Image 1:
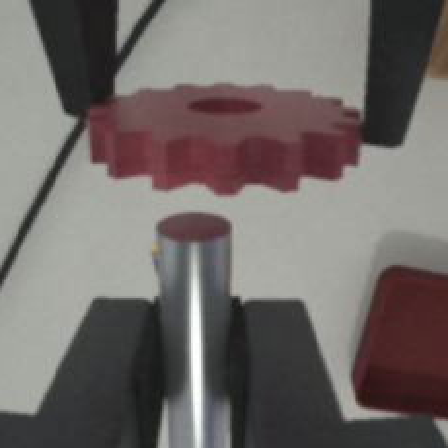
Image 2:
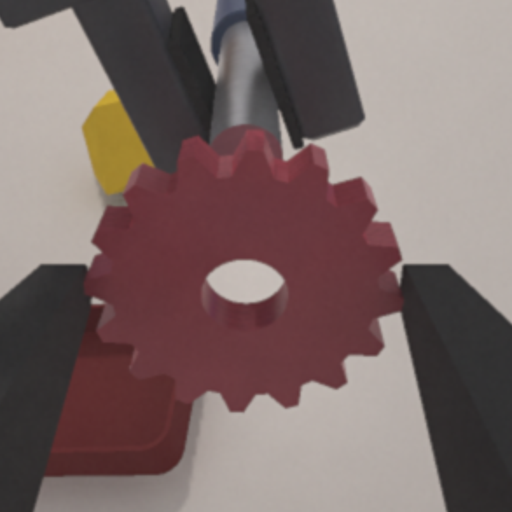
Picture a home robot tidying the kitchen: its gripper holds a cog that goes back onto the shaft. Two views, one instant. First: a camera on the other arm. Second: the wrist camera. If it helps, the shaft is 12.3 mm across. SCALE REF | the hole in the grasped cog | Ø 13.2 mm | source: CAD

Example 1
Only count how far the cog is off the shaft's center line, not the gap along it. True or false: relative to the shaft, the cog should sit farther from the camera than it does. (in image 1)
False
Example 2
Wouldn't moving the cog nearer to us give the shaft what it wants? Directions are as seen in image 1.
Yes
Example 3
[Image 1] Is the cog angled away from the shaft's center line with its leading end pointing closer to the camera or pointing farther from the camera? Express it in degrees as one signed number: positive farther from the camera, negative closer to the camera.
3
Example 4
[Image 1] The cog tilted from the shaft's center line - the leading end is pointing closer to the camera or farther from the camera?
farther
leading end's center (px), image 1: (224, 145)
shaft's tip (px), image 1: (193, 226)
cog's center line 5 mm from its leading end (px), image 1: (224, 118)
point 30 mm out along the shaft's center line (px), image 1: (192, 35)
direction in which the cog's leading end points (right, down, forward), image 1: [0.00, 0.90, 0.44]
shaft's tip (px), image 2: (245, 158)
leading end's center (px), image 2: (245, 269)
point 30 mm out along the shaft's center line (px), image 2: (245, 269)
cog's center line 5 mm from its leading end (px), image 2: (245, 288)
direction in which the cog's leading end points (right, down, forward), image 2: [0.00, -0.47, 0.88]
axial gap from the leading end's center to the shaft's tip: 9.9 mm
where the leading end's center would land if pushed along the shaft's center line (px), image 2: (245, 235)
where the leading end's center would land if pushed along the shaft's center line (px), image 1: (224, 196)
